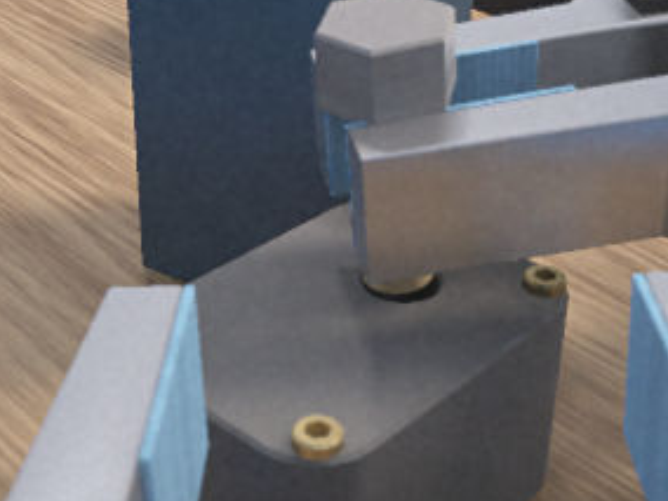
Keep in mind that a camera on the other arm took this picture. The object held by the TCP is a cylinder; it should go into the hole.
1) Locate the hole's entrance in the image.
x=401, y=279
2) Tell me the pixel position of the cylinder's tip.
x=397, y=271
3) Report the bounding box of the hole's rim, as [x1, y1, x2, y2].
[363, 259, 440, 300]
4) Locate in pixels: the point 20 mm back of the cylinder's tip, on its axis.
x=391, y=157
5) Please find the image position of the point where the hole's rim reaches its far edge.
x=402, y=259
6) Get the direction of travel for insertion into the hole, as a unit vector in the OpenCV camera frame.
[-0.03, 0.88, 0.47]
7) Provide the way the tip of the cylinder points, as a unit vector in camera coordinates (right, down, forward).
[0.05, 0.84, 0.54]
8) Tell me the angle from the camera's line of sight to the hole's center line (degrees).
58
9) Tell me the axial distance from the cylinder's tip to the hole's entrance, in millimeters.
2.6
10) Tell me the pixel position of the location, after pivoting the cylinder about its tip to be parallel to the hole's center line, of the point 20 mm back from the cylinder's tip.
x=403, y=151
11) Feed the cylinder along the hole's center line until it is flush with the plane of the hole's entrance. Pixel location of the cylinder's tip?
x=396, y=286
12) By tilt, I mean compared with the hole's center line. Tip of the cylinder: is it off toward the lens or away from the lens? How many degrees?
Away from the lens, 5°
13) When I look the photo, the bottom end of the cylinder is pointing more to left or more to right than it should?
right
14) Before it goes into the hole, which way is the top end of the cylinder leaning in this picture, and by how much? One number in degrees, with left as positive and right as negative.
5°
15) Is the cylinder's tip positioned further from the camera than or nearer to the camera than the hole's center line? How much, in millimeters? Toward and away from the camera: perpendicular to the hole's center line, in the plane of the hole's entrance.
1.9 mm nearer
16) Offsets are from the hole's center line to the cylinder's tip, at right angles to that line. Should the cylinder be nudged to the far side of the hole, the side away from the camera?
Yes
